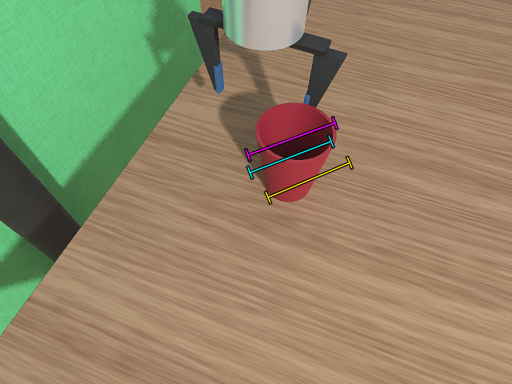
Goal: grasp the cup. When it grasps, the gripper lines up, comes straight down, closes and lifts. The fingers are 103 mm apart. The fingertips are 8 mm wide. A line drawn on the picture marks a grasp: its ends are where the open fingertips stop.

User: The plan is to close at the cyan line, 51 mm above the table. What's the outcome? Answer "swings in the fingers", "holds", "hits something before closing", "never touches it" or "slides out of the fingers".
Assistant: holds
